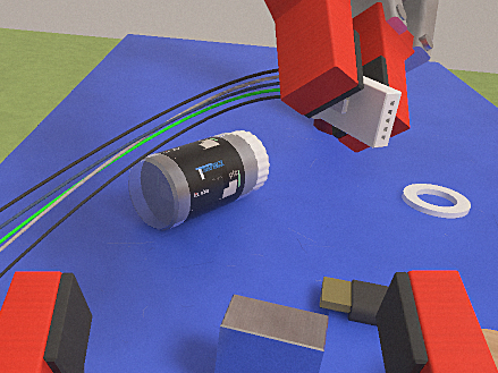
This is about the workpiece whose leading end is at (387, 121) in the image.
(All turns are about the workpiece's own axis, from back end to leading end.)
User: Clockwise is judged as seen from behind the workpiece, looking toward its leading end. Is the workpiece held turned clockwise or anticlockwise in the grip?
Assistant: clockwise
